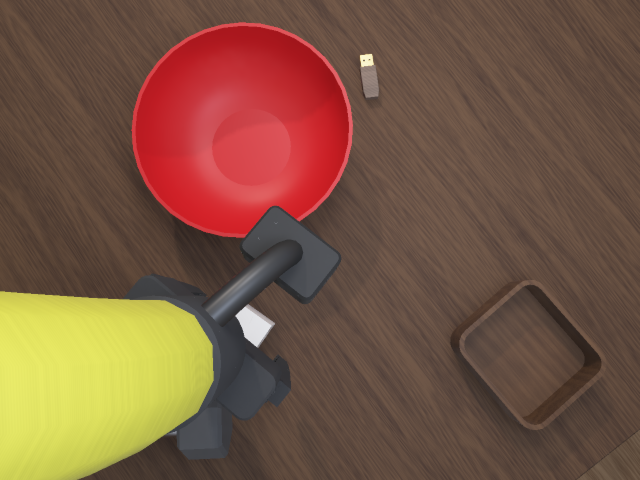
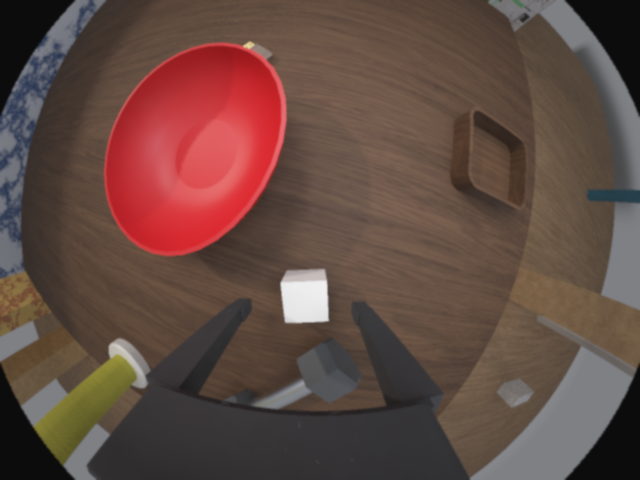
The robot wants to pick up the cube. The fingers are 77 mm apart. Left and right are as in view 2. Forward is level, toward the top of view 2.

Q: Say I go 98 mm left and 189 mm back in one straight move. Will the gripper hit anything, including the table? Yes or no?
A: Yes
